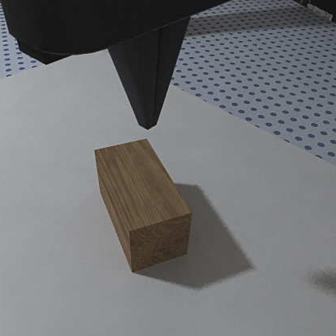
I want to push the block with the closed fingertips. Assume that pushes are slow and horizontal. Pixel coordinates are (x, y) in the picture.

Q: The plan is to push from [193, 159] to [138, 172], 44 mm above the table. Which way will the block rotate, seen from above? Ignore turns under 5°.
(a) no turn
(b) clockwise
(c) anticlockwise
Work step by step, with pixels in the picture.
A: In the picture, it goes mostly left.
The center of mass is at [139, 200]. Projected to the push's height, it's at [139, 187].
The push's line passes above the center of mass.
Pushing left, above the center of mass, turns it counterclockwise.
Answer: c
